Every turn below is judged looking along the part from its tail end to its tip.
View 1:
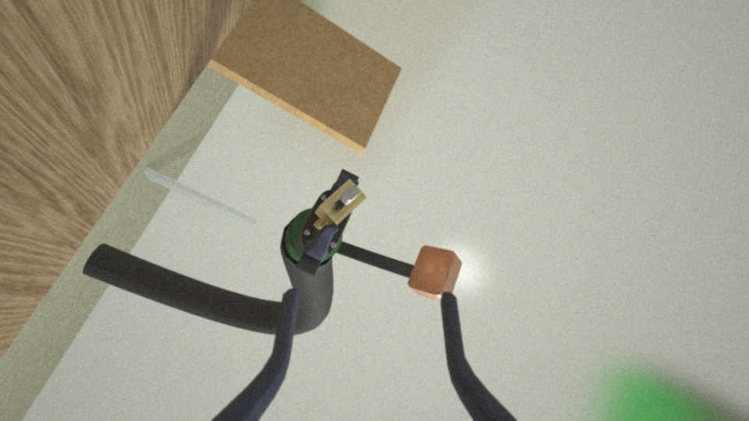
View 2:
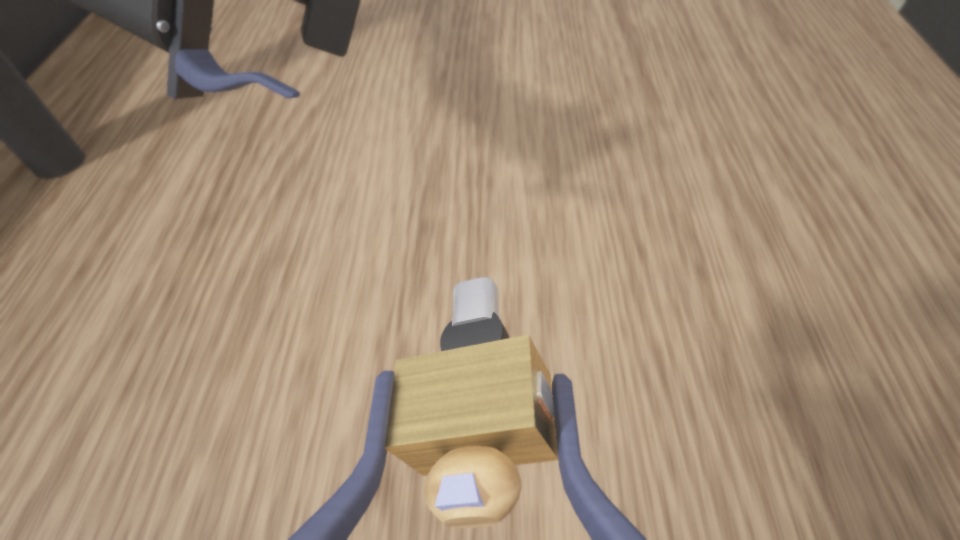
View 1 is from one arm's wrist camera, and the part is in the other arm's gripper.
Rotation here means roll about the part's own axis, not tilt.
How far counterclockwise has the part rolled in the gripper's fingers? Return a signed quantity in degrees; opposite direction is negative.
21.7
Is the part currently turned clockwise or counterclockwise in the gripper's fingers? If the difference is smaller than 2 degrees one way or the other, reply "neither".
Counterclockwise
